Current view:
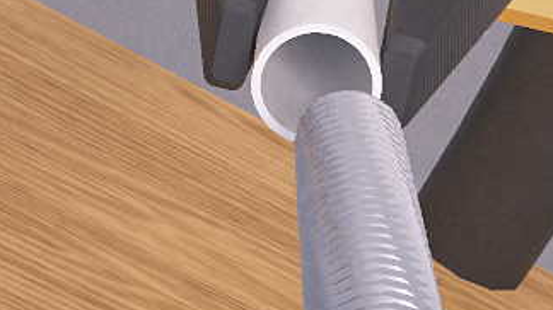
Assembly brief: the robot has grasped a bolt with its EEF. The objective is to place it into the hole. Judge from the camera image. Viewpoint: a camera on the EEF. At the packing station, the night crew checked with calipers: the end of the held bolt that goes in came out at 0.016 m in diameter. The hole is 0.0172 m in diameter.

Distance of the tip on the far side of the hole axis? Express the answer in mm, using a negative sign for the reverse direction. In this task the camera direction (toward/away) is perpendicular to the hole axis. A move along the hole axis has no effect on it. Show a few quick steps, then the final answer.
Tip at (347, 138), hole at (316, 85)
Gap along the axis ≈ 12.6 mm
Pushed straight in, it lands at (346, 106)
Its miss has a component of 21.4 px away from the camera
Scale that way ≈ 6.08 px/mm
Offset = 21.4 / 6.08 = 3.5 mm
Final answer: 3.5
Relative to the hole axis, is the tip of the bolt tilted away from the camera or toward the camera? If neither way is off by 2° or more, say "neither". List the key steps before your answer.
If it were straight, the bolt would be seen about 22° from end-on
It's seen about 23° from end-on
Its tail end leans 23 - 22 = 1° away from the camera, so its tip points toward the camera
Final answer: neither
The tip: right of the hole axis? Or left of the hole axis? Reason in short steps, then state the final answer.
Tip at (347, 138), hole at (316, 85)
Gap along the axis ≈ 12.6 mm
Pushed straight in, it lands at (346, 106)
Its miss has a component of 30.0 px right
Scale that way ≈ 6.52 px/mm
Offset = 30.0 / 6.52 = 4.6 mm
Final answer: right
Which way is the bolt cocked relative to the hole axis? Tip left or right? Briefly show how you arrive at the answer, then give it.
Tip at (347, 138)
50 mm back along its center line: (372, 305)
If it were straight, that would be at (353, 304)
The difference has a component of 18.4 px right
At about 8.74 px/mm, that's 18.4 / 8.74 = 2.1 mm
Its tail end leans asin(2.1 / 50) = 2° that way, so its tip points left
Final answer: left
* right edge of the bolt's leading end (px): (397, 136)
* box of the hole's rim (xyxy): [260, 32, 372, 137]
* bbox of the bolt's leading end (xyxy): [298, 92, 397, 183]
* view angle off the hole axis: 20°
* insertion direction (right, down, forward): [-0.03, -0.35, 0.94]
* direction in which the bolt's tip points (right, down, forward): [-0.08, -0.35, 0.93]
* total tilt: 2°
